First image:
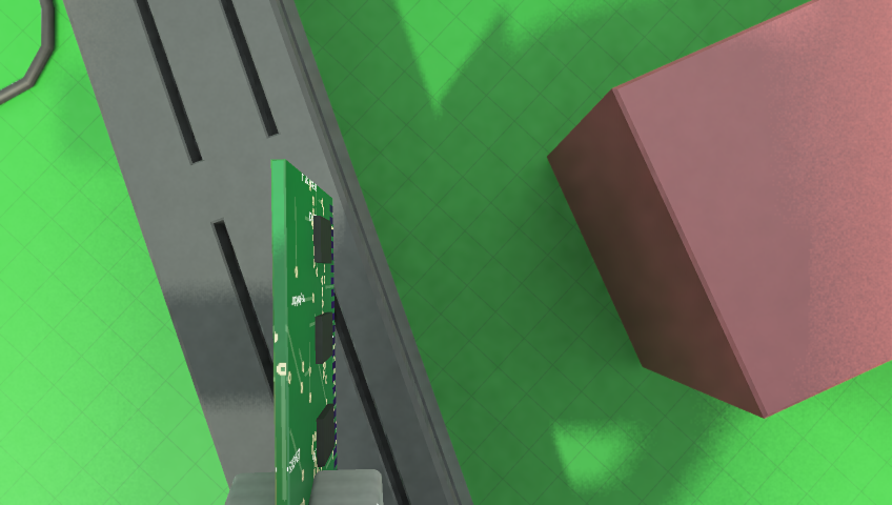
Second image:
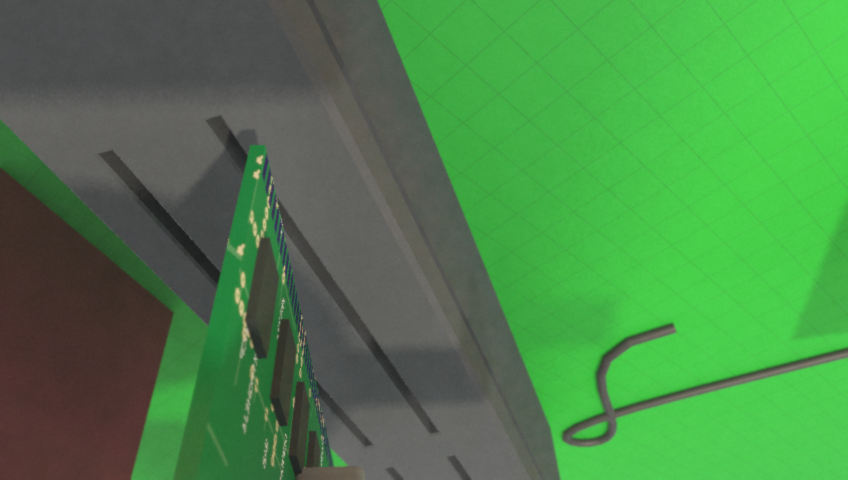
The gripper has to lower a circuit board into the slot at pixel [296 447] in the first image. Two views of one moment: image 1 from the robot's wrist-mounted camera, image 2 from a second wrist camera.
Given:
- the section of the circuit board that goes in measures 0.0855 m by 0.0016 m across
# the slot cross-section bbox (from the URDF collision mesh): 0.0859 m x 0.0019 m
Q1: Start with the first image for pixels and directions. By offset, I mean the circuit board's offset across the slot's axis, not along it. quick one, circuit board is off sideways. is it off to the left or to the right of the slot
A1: to the right
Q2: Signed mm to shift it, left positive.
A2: 7.4 mm
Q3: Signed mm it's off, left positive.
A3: -7.4 mm
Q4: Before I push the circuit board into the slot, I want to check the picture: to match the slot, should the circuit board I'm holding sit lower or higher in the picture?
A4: lower
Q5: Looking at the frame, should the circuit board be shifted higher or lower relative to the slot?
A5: Lower
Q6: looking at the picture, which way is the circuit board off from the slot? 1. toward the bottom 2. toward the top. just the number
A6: 2
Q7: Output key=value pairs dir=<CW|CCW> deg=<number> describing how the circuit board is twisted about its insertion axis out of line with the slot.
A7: dir=CW deg=19
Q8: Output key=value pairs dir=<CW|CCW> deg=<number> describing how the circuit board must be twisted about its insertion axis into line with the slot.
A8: dir=CCW deg=19
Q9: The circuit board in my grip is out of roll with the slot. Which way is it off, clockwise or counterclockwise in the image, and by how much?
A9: Clockwise, by 19°.
